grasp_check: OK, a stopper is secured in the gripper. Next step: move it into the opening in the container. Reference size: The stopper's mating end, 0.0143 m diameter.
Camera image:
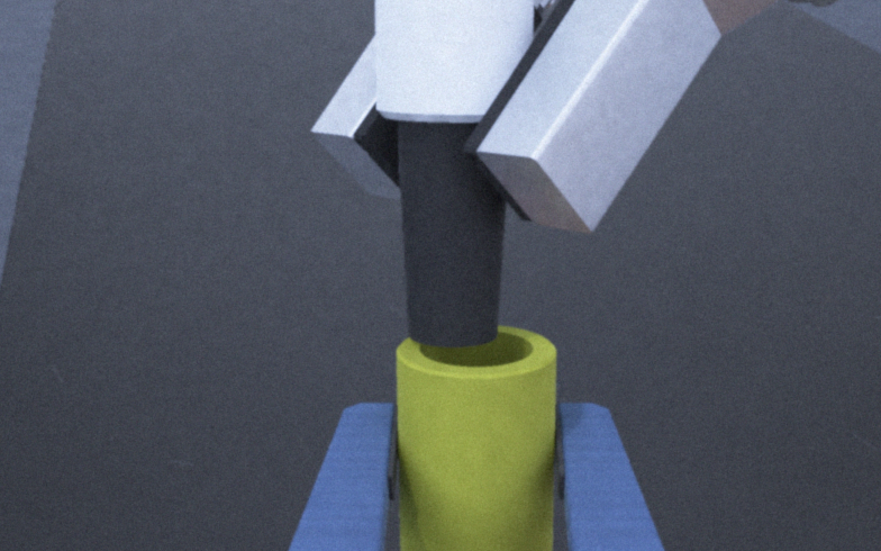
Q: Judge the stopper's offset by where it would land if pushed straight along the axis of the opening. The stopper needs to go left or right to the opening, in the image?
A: Right
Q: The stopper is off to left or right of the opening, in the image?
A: Left
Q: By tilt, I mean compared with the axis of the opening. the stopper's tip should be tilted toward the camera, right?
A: no
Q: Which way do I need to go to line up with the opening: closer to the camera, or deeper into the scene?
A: Closer to the camera.
